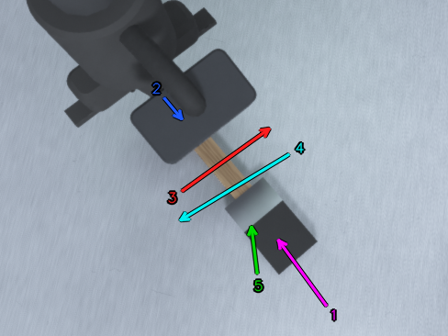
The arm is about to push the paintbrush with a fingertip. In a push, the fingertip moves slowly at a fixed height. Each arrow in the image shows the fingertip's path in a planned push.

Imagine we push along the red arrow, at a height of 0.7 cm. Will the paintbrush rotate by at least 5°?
Yes.
